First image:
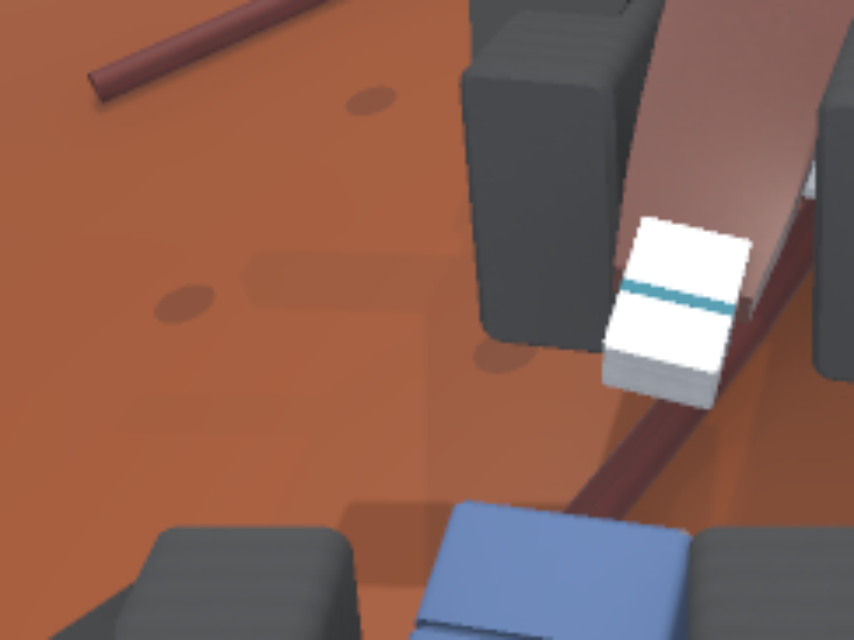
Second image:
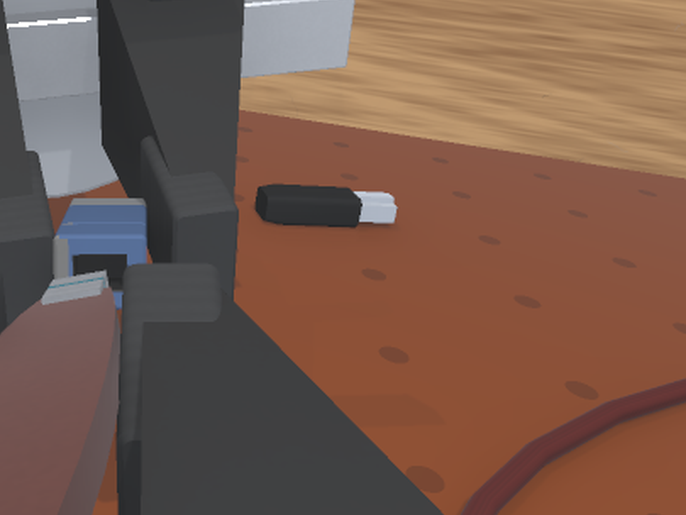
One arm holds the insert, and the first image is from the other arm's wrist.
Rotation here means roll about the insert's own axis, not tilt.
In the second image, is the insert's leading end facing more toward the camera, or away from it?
away
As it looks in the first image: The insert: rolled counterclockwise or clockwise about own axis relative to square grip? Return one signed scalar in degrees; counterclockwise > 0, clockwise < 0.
-10.3
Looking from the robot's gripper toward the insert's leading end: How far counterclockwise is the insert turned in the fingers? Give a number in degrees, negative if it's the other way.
10.3
